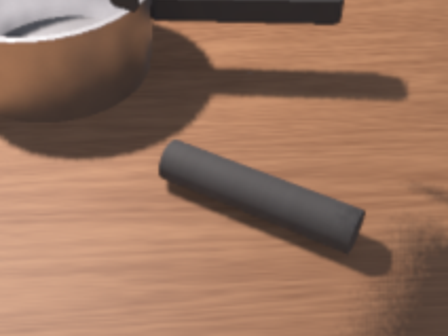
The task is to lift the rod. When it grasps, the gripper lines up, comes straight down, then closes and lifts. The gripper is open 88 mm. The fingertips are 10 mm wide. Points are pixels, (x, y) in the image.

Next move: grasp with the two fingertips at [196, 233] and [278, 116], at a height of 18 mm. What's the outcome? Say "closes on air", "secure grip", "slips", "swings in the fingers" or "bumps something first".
slips
